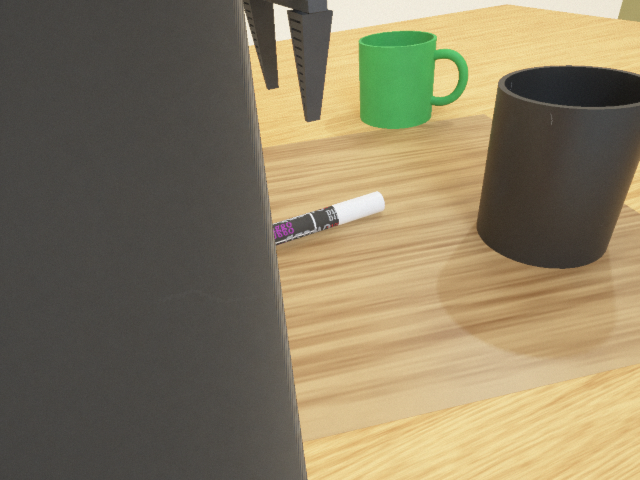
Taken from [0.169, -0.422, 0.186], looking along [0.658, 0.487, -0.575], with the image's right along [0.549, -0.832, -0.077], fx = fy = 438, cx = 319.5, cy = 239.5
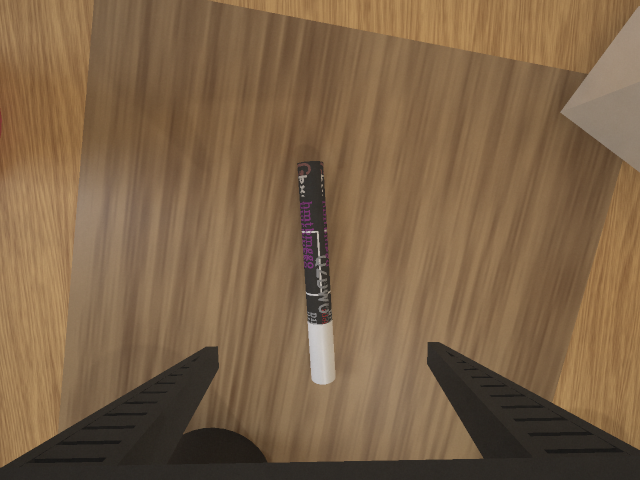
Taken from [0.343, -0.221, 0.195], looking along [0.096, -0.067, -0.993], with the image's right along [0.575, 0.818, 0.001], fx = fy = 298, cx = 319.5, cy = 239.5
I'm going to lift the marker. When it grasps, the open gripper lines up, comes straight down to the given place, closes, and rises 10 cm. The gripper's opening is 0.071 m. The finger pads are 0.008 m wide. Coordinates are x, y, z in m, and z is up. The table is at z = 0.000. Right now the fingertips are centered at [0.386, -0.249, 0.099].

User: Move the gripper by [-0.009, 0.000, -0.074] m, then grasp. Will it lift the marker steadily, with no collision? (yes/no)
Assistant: no

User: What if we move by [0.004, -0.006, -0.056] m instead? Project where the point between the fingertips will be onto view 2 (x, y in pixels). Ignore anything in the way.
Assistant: [315, 313]

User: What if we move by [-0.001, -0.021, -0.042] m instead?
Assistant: [285, 333]

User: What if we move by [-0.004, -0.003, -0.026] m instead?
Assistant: [310, 319]

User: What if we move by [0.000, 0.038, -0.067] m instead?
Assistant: [377, 257]

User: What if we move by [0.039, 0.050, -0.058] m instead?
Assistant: [441, 306]

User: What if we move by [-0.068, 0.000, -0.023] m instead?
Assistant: [223, 192]

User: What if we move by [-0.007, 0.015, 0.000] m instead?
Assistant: [346, 314]
